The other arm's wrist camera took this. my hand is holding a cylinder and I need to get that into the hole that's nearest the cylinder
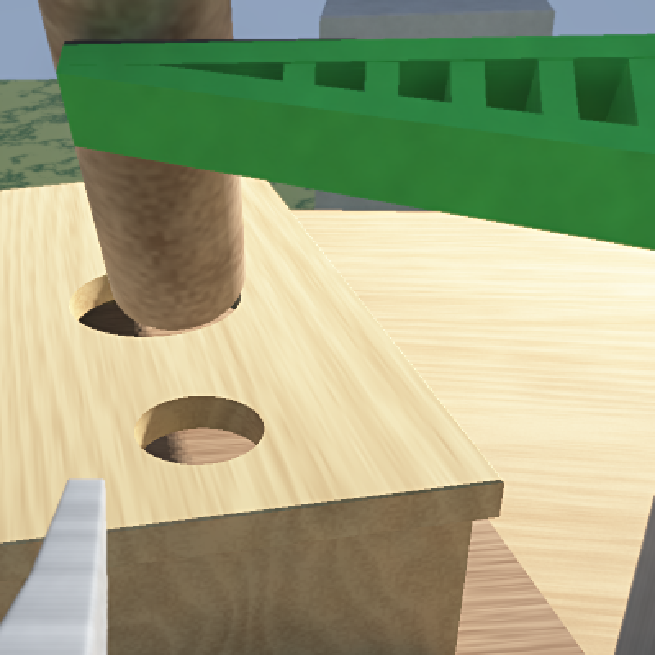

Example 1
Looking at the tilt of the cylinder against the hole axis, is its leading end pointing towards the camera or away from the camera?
Away
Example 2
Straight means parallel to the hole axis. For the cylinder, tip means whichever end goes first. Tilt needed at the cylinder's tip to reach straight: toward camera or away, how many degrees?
Toward, 30°
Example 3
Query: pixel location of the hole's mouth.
[198, 428]
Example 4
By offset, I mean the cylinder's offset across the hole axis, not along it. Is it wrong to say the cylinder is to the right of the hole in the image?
Yes
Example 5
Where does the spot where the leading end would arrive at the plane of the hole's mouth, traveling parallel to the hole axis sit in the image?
[184, 421]
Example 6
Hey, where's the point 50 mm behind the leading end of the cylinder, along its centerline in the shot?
[139, 29]
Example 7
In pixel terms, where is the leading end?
[177, 273]
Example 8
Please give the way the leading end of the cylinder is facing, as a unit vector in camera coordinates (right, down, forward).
[0.13, 0.51, 0.85]
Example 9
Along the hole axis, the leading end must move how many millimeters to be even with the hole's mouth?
29.0 mm
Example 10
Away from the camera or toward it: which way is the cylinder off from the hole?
away
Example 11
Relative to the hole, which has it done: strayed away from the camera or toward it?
away
